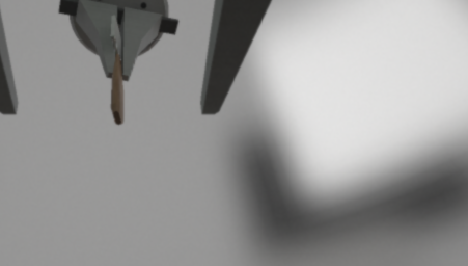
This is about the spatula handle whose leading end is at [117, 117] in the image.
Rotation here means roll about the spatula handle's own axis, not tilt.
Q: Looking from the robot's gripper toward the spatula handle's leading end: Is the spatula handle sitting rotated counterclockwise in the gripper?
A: no
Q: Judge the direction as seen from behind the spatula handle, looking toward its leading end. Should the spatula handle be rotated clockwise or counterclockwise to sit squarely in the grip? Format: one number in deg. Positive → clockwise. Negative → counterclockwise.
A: -24.2
